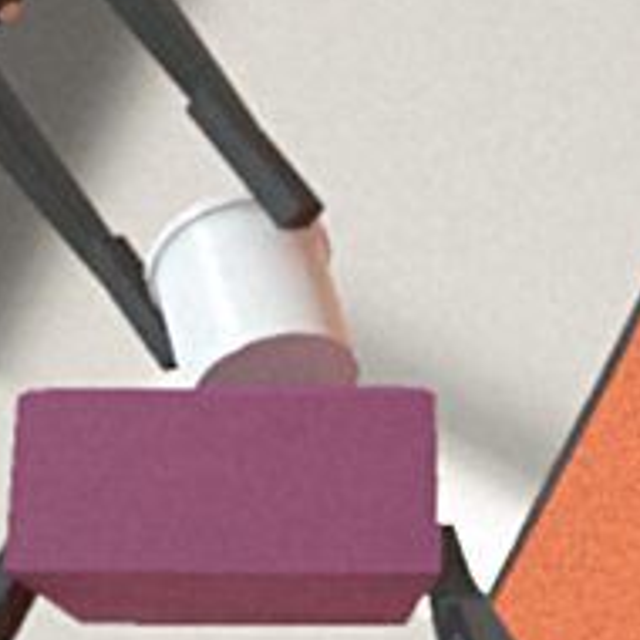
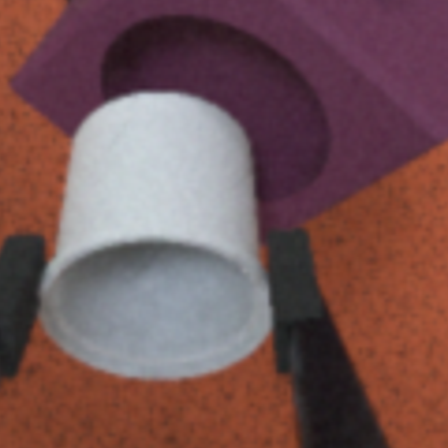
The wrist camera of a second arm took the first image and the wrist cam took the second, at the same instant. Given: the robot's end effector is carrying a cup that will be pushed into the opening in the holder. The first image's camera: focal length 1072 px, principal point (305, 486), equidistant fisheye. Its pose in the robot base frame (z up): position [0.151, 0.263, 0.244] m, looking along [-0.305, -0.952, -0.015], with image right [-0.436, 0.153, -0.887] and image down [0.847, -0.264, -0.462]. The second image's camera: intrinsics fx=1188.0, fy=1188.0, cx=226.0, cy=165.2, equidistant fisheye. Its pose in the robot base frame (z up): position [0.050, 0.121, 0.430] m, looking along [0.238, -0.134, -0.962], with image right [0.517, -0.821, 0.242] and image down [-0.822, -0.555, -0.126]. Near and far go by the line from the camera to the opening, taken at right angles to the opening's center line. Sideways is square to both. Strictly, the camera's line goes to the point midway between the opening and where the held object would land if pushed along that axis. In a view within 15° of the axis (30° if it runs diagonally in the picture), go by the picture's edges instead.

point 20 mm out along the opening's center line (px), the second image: (161, 205)
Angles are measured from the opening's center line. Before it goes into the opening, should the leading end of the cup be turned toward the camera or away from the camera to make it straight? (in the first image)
away
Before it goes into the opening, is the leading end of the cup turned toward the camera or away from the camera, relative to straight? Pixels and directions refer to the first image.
toward
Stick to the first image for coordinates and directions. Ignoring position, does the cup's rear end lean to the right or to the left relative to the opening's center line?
left
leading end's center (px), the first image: (275, 390)
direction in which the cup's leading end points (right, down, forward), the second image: [-0.01, -0.72, 0.70]
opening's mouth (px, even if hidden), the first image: (232, 440)
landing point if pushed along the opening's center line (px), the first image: (275, 436)
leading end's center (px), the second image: (161, 158)
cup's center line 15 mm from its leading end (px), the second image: (158, 232)
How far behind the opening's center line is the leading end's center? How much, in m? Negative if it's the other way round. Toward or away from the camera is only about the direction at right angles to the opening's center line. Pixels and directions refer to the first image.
-0.0019
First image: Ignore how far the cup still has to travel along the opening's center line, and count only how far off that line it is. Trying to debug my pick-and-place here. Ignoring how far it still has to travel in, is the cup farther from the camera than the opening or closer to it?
Closer
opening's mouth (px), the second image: (212, 114)
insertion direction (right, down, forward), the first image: [0.00, 0.96, -0.27]
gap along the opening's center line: 0.0077 m
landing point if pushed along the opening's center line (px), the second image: (180, 125)
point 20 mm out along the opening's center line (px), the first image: (234, 324)
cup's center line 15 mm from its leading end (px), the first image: (255, 321)
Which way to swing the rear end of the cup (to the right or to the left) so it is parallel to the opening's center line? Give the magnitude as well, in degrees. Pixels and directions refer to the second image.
20° left
